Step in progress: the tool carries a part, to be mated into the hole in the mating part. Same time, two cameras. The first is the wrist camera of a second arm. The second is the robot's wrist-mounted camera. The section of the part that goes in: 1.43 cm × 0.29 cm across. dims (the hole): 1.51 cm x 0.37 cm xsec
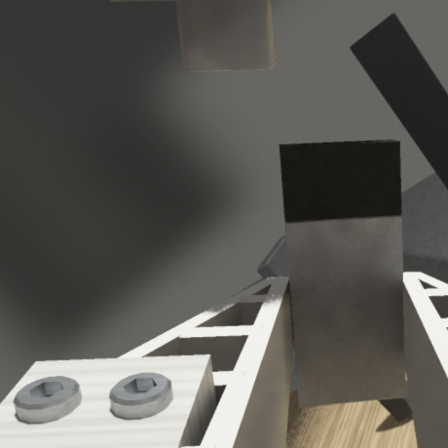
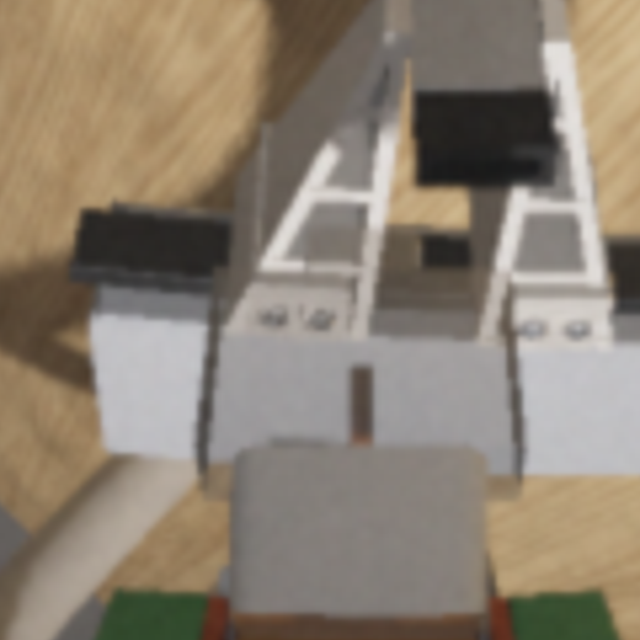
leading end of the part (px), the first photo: [230, 70]
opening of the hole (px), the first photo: [338, 142]
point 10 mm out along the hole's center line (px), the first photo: [335, 79]
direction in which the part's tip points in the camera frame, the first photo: [0.04, 0.95, 0.30]
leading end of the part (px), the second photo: [363, 233]
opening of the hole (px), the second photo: [485, 168]
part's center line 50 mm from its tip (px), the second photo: [358, 584]
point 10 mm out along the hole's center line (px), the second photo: [490, 222]
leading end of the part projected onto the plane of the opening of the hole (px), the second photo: [363, 170]
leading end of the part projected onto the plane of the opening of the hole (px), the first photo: [237, 147]

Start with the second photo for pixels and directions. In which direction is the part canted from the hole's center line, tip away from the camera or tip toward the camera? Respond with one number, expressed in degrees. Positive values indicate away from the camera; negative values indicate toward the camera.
-1
